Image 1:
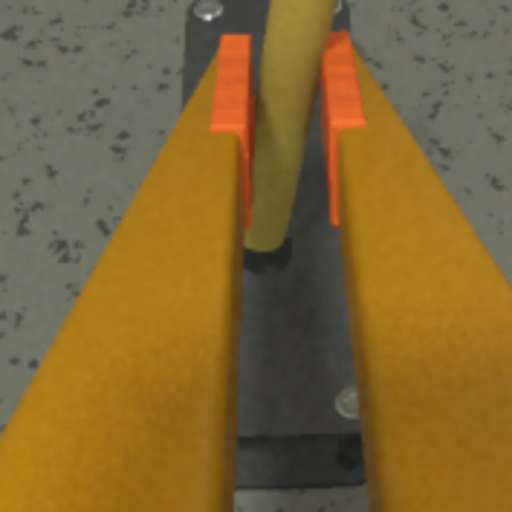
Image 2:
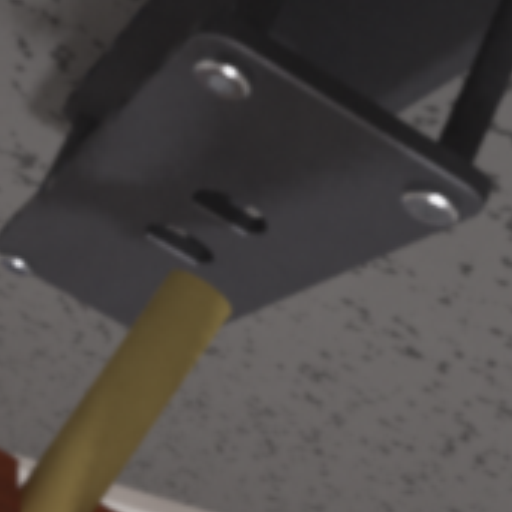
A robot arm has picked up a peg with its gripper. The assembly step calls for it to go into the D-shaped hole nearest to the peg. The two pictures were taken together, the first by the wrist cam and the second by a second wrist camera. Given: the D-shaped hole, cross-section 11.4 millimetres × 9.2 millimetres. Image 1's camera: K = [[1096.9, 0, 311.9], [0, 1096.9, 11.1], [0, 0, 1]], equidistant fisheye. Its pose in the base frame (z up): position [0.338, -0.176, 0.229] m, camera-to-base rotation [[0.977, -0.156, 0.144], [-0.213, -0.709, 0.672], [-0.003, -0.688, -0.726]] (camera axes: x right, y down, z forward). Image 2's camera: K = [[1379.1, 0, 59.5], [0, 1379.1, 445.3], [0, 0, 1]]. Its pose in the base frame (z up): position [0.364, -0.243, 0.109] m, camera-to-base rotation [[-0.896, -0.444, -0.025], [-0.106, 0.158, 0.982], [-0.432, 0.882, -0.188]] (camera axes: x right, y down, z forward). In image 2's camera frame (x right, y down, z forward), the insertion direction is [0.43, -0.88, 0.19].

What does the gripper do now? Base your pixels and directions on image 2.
Swing the peg's tail end 9 deg right, pivoting on its tip. Shift the peg 1.2 mm left and 3.5 mm away from the camera. Then slide it straight in.
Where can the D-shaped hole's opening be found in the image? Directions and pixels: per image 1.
[264, 250]
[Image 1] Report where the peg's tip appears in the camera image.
[261, 230]
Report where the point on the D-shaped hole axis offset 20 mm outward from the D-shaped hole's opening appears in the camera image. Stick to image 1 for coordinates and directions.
[260, 196]
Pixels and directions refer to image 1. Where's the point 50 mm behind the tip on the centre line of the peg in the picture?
[293, 52]
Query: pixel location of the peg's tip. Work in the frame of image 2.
[200, 292]
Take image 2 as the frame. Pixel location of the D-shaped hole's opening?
[228, 213]
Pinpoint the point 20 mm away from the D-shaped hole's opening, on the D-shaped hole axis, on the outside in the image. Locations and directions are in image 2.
[169, 336]
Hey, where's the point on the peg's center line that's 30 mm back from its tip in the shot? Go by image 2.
[77, 470]
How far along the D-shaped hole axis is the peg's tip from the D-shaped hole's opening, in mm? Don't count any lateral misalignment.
13.5 mm
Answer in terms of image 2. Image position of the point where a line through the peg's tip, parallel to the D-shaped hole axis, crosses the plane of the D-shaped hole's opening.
[240, 208]
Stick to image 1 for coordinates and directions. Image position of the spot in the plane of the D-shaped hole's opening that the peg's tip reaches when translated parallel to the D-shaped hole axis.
[263, 265]
